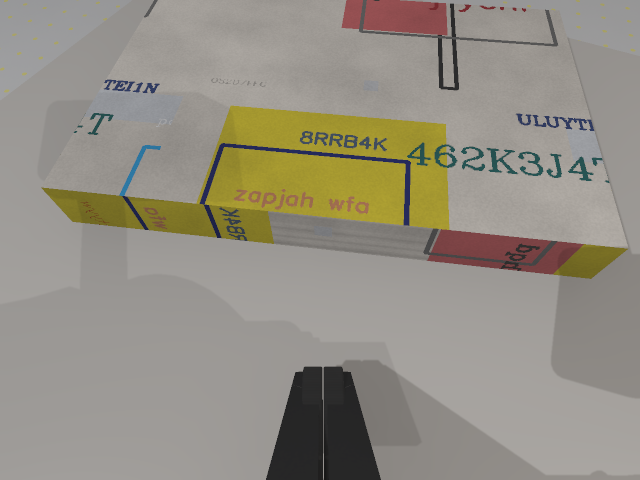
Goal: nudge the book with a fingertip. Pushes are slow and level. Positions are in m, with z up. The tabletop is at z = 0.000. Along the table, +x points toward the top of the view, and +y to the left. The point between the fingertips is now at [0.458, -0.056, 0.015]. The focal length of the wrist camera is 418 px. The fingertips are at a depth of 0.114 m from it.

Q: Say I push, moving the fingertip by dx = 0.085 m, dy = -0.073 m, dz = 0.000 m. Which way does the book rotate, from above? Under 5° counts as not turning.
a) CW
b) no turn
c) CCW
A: c

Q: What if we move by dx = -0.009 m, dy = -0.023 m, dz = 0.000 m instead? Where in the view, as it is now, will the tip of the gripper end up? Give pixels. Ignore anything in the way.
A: [410, 411]

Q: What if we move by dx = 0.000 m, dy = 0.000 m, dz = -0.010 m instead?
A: [323, 385]

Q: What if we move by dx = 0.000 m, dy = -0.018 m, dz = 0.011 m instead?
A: [395, 365]

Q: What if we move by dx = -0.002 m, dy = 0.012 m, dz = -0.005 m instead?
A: [280, 386]

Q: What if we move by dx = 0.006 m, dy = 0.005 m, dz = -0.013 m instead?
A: [308, 367]

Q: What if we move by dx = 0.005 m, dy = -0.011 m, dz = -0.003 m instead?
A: [362, 361]
